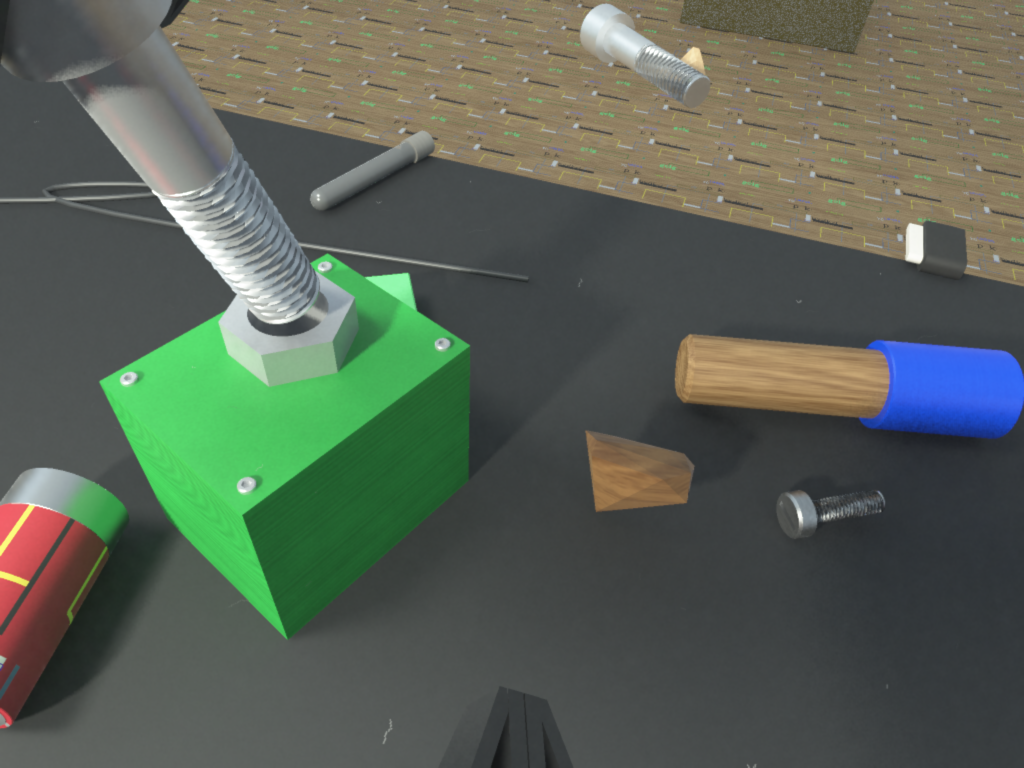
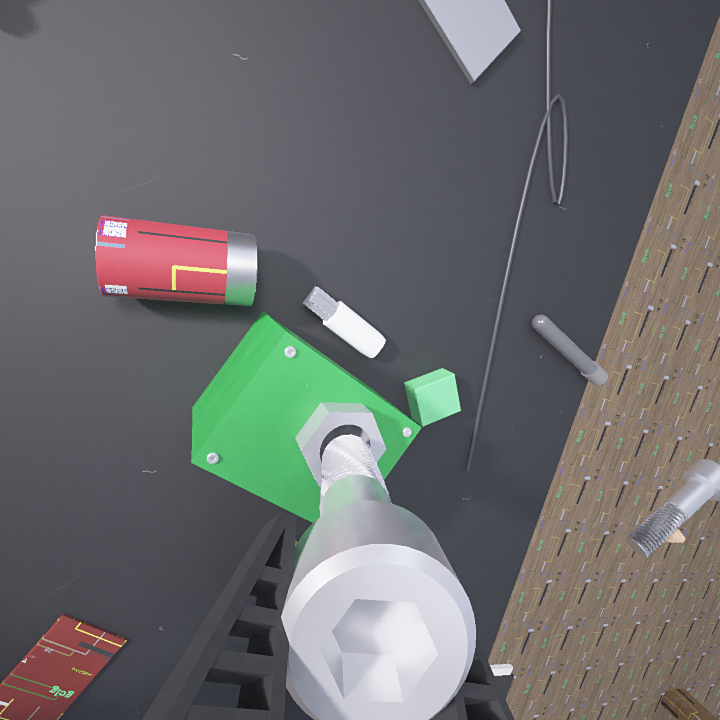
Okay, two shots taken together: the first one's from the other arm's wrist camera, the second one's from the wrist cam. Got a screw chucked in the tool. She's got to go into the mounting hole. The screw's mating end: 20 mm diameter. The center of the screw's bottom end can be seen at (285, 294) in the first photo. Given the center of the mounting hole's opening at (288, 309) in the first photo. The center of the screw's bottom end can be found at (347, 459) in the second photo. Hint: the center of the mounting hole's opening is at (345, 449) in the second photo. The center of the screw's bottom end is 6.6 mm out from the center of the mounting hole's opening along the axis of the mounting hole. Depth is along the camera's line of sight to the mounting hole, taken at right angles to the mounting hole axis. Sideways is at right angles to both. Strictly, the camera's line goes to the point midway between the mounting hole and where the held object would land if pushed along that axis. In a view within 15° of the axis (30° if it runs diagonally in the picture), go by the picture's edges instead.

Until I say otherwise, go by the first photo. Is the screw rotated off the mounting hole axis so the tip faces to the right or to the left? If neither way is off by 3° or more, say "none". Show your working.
Tip at (285, 294)
50 mm back along its center line: (185, 155)
If it were straight, that would be at (247, 114)
The difference has a component of 68.2 px to the left
At about 5.0 px/mm, that's 68.2 / 5.0 = 13.6 mm
Its rear end leans asin(13.6 / 50) = 16° that way, so its tip points to the right
So: Right
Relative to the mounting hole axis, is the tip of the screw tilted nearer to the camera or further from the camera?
Further
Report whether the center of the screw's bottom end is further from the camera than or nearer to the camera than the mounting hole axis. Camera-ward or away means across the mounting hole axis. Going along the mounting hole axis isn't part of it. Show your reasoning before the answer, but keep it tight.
The first photo: tip at (285, 294), mounting hole at (288, 309)
The second photo: tip at (347, 459), mounting hole at (345, 449)
Let g be the gap along the axis, d the offset away from the first photo's camera, and s the offset to the right in the first photo
s ≈ 0.2 mm
In the first photo it looks 4.1 mm out along the axis: 0.77 g + 0.64 d = 4.1
In the second photo it looks -1.6 mm across the axis (right is positive): 0.98 d - 0.21 s = -1.6
Solving: g = 6.6 mm, d = -1.6 mm
So: Nearer
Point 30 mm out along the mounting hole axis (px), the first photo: (268, 215)
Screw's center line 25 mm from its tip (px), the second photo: (351, 480)
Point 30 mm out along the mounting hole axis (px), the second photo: (373, 486)
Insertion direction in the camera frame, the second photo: [-0.35, -0.23, 0.91]
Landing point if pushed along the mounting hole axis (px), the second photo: (342, 451)
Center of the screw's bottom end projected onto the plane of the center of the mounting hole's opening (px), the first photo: (289, 312)
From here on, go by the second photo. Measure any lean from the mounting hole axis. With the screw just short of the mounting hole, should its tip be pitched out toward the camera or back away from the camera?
Out toward the camera
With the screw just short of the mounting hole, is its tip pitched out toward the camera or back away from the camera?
Back away from the camera
